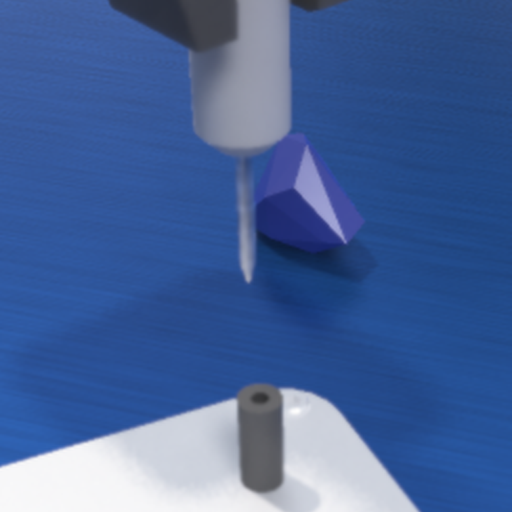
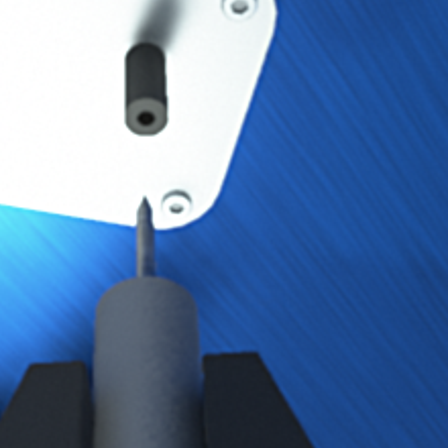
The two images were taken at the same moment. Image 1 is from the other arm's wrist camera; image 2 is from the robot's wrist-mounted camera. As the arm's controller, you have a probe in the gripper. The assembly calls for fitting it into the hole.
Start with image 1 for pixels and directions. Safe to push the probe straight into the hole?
Not yet. Shift the probe 0.9 mm right and 0.6 mm closer to the camera. Then push it straight in.
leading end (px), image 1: [248, 281]
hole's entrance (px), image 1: [259, 398]
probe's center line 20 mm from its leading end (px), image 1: [242, 119]
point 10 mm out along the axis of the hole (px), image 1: [257, 331]
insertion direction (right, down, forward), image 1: [-0.01, 0.76, 0.65]
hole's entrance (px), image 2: [146, 118]
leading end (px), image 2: [144, 194]
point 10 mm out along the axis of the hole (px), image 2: [147, 167]
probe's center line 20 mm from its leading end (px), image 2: [146, 319]
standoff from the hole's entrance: 16.5 mm
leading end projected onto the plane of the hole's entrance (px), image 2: [143, 111]
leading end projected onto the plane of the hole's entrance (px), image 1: [252, 395]
